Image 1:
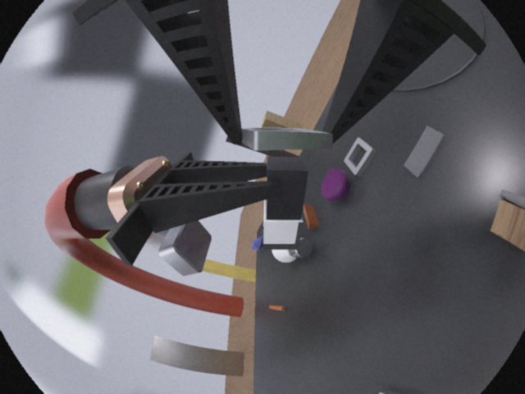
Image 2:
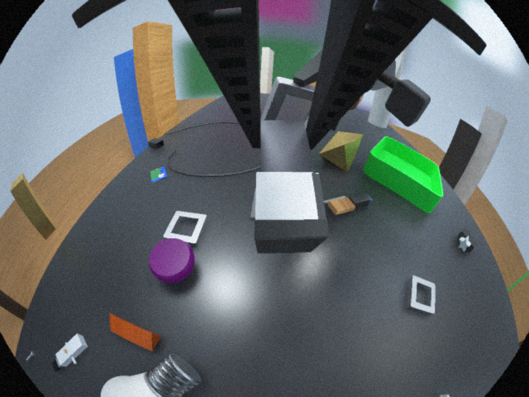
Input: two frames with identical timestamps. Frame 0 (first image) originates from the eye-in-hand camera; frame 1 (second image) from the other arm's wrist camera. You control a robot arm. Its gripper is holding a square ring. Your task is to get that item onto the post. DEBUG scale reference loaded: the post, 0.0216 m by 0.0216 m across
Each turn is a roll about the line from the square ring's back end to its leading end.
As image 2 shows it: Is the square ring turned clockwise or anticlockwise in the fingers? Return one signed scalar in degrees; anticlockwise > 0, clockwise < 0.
-17

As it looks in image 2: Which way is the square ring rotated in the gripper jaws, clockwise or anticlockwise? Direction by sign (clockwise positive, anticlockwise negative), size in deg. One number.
17
